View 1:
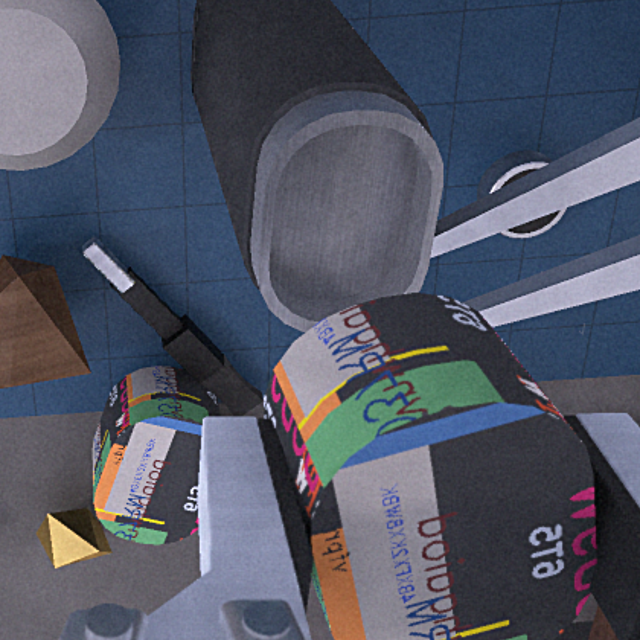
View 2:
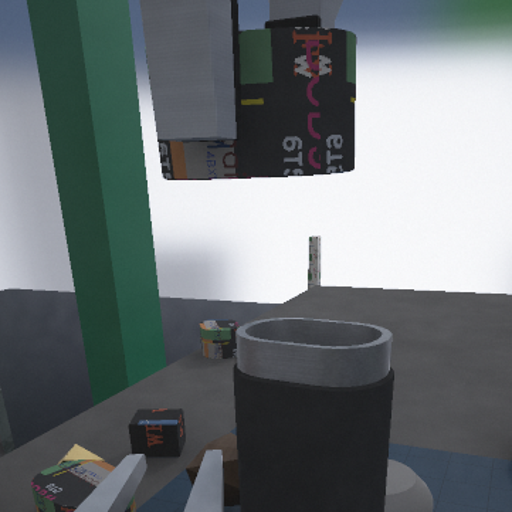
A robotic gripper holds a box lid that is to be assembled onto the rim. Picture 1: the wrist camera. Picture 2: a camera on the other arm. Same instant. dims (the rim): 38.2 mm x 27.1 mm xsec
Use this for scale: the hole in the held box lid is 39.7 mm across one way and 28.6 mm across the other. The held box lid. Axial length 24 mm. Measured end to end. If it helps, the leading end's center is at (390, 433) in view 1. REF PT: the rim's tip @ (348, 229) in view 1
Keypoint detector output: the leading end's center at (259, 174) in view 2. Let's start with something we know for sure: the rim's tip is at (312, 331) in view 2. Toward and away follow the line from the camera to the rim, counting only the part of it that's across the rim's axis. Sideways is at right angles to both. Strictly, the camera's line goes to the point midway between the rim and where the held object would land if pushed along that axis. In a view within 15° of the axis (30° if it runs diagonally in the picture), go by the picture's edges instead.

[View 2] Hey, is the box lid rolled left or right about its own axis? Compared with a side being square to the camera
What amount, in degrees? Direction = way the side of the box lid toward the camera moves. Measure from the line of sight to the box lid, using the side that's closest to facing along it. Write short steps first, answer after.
Across its leading end, its midline runs from (168, 177) to (354, 170)
Square to the camera, that would run from (164, 178) to (353, 169)
So it's rolled about 12° left
So: Left, 12°
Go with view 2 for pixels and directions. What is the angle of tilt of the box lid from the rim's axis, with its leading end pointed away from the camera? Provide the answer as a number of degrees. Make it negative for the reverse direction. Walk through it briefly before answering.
If it were straight, the box lid would be seen about 91° from end-on
It's seen about 87° from end-on
Its back end leans 91 - 87 = 4° towards the camera, so its leading end points away from the camera
So: 4
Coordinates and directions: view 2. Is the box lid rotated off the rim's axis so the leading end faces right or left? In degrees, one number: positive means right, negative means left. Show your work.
Leading end at (259, 174)
20 mm back along its center line: (252, 68)
If it were straight, that would be at (256, 69)
The difference has a component of 3.2 px left
At about 4.71 px/mm, that's 3.2 / 4.71 = 0.7 mm
Its back end leans asin(0.7 / 20) = 2° that way, so its leading end points right
So: 2
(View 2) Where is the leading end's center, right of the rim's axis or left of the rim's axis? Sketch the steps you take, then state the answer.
Leading end at (259, 174), rim at (312, 331)
Gap along the axis ≈ 34.8 mm
Pushed straight on, it lands at (263, 326)
Its miss has a component of 49.4 px left
Scale that way ≈ 4.0 px/mm
Offset = 49.4 / 4.0 = 12.4 mm
So: Left
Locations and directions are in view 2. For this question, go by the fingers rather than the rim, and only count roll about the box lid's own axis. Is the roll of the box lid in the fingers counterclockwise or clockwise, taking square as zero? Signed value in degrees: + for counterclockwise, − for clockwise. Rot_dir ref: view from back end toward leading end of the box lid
16
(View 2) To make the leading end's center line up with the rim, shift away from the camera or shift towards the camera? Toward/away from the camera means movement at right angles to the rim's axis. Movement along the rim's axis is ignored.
Towards
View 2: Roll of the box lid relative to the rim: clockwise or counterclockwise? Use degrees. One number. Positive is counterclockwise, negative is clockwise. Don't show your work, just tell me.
16
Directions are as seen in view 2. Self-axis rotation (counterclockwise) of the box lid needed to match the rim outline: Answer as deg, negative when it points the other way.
-16
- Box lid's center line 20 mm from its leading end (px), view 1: (443, 531)
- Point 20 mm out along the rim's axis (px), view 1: (379, 290)
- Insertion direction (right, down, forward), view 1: [-0.01, -0.53, 0.85]
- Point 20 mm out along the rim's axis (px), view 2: (313, 245)
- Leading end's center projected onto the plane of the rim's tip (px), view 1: (336, 307)
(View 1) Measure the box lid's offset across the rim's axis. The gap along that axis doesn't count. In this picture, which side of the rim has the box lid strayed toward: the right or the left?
It has strayed toward the left.
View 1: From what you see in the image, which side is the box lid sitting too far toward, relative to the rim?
The left
